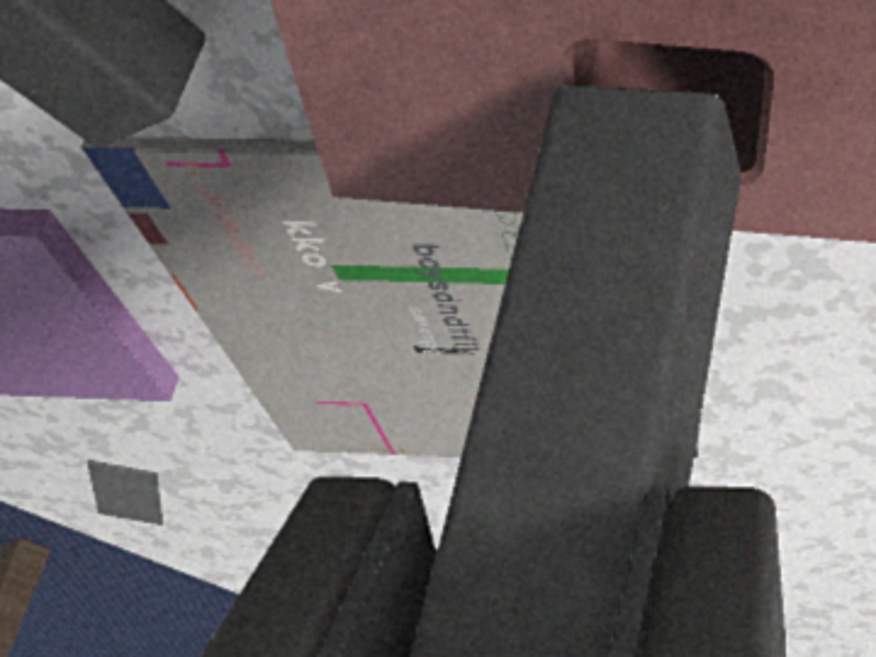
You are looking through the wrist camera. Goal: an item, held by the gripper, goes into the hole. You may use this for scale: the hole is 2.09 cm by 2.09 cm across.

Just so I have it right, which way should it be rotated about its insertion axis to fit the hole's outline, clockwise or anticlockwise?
Clockwise

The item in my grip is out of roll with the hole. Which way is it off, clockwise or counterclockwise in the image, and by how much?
Counterclockwise, by 9.1°.

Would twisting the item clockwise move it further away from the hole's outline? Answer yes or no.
No

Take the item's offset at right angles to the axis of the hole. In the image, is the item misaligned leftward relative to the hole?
Yes

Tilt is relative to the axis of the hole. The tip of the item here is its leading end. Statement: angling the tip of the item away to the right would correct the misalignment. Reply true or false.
false

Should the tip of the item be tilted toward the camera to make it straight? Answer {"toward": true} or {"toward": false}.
{"toward": false}

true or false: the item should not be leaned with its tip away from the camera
false
